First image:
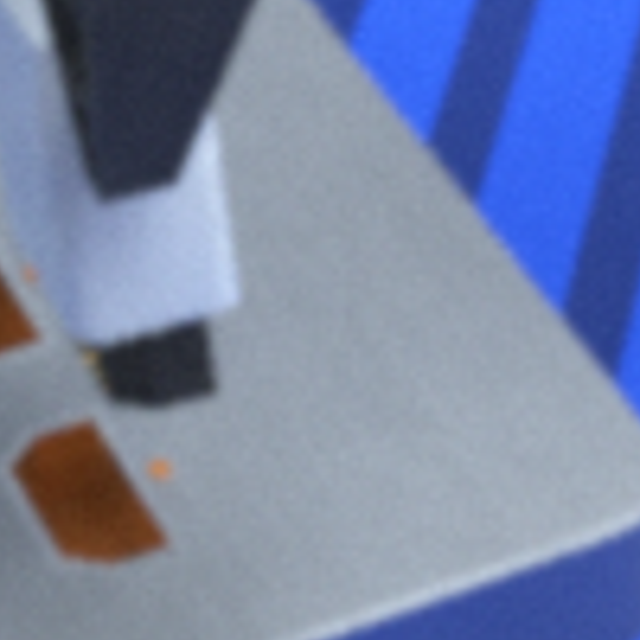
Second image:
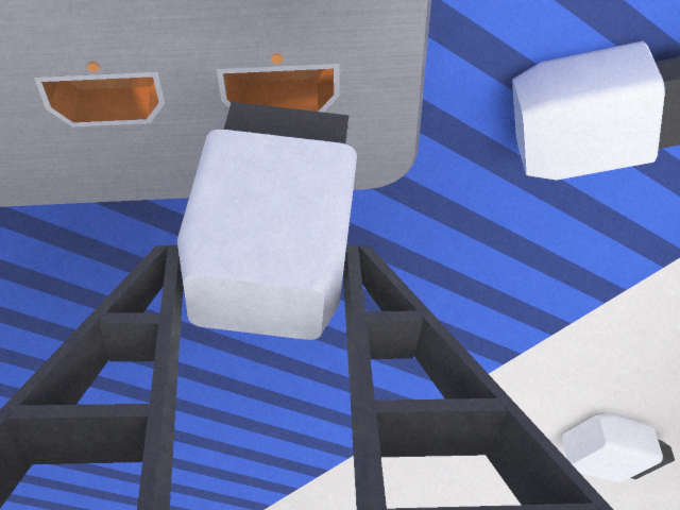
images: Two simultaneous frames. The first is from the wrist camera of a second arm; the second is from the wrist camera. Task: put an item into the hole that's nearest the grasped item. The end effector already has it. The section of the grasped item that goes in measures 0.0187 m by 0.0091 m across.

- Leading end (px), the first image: (137, 356)
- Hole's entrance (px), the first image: (83, 496)
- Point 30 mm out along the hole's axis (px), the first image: (47, 241)
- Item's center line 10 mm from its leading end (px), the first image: (121, 259)
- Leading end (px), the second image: (289, 128)
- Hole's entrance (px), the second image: (280, 92)
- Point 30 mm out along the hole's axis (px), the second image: (282, 219)
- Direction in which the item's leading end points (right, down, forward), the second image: [0.10, -0.78, 0.62]
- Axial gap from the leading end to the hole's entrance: 16.1 mm
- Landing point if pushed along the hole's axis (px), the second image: (288, 64)
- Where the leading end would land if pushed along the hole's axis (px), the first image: (152, 487)

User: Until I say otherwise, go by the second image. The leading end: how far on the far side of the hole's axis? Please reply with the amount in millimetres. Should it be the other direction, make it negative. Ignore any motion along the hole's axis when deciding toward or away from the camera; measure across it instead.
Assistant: -6.2

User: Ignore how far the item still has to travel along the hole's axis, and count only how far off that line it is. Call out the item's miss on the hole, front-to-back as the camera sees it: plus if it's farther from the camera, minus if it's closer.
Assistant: -6.2 mm

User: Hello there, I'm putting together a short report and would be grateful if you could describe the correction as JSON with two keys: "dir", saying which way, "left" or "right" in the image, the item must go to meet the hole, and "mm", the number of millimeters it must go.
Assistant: {"dir": "left", "mm": 1.5}

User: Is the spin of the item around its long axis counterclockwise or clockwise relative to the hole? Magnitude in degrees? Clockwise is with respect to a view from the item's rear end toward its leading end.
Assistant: Clockwise, 4 degrees
